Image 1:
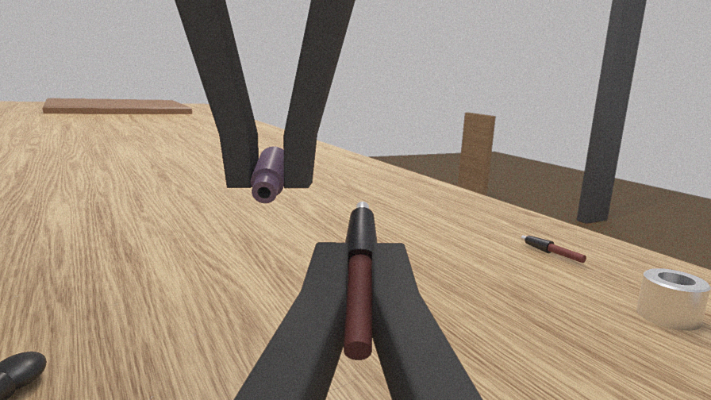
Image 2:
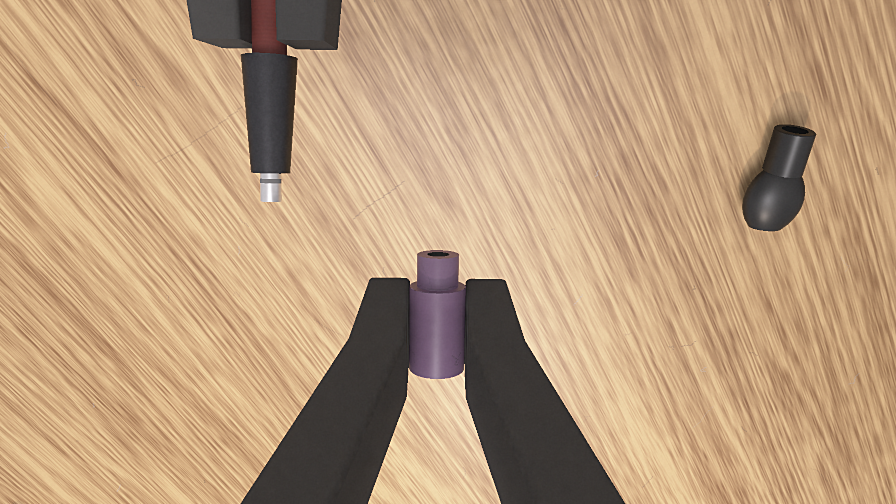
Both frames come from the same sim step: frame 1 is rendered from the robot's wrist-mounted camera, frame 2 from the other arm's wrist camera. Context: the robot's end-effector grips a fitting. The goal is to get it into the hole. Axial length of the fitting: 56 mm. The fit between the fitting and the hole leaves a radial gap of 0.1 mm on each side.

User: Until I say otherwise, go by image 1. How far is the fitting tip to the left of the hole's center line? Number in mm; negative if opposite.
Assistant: -31.5
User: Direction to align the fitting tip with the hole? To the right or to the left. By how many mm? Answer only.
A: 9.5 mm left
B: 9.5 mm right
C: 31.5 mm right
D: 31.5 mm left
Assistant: D
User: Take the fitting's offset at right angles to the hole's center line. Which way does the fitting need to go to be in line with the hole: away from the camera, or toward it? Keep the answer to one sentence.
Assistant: It needs to go away from the camera.
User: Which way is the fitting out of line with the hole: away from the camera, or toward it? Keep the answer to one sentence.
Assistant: It is out of line toward the camera.
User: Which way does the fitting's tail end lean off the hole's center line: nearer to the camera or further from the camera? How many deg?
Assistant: Further, 3°
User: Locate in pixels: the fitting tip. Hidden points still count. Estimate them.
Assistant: (362, 206)
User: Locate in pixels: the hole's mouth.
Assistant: (264, 192)
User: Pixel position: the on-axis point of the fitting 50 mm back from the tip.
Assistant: (358, 330)
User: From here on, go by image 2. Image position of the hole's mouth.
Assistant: (438, 254)
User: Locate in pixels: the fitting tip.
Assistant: (271, 201)
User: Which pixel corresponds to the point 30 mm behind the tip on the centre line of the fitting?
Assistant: (269, 39)
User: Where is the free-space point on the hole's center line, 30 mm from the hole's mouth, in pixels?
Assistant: (440, 98)
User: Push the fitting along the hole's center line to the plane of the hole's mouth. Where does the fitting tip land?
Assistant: (273, 253)
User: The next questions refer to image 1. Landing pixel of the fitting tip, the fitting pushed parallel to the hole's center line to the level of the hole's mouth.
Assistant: (362, 190)
